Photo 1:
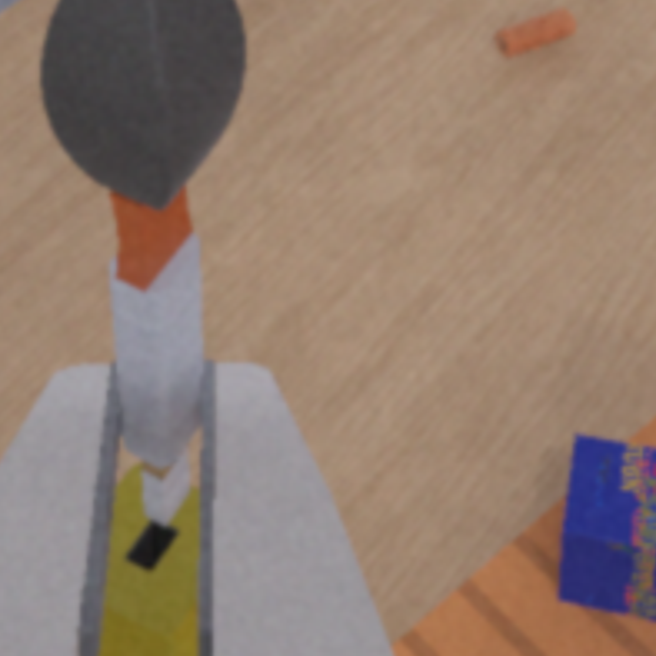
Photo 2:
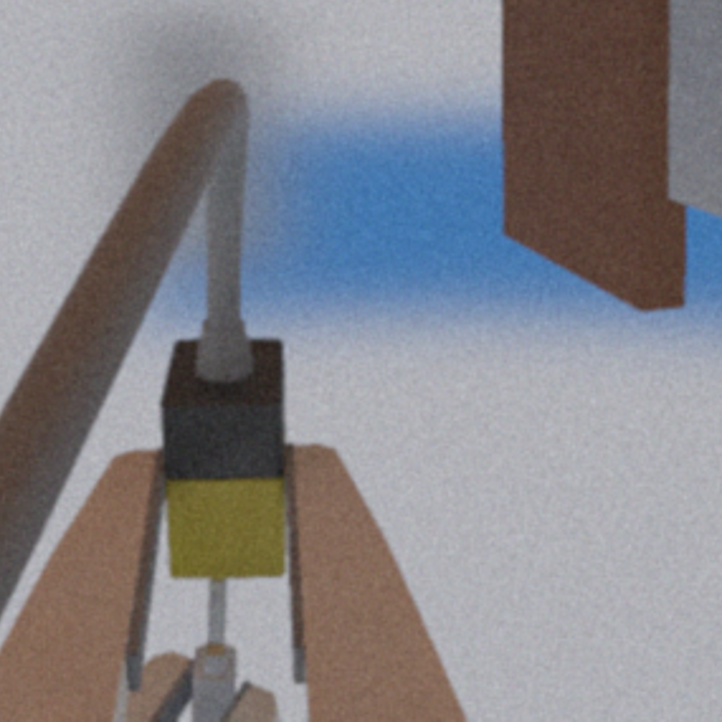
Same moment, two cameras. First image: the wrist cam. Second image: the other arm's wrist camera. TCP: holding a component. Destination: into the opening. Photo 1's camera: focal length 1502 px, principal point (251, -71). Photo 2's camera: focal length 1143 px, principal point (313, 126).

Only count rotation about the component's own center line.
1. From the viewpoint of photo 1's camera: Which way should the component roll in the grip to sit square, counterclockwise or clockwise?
counterclockwise
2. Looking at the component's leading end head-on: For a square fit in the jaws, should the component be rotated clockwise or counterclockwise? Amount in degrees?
clockwise, 31°
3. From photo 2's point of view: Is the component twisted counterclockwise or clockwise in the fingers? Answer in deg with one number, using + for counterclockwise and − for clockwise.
+31
